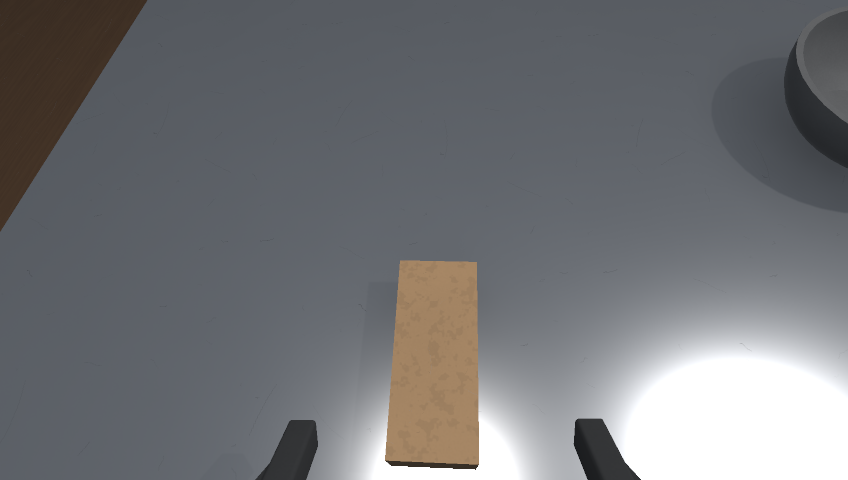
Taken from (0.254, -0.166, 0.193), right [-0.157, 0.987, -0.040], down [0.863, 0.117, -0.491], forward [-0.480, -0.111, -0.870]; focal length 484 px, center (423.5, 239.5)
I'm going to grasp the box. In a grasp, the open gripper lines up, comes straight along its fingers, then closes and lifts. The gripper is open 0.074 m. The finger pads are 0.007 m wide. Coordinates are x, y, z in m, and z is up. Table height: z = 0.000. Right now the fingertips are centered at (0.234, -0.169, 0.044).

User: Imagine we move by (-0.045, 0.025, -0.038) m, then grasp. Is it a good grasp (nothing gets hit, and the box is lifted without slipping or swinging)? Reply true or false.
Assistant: false

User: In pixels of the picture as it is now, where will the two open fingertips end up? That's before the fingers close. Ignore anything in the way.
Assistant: (429, 338) and (618, 336)

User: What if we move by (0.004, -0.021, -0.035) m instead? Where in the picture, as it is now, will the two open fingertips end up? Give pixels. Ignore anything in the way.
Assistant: (279, 449) and (489, 449)

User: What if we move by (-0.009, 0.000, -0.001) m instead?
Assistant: (326, 403) and (573, 401)

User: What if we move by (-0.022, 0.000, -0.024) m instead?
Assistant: (348, 377) and (558, 375)
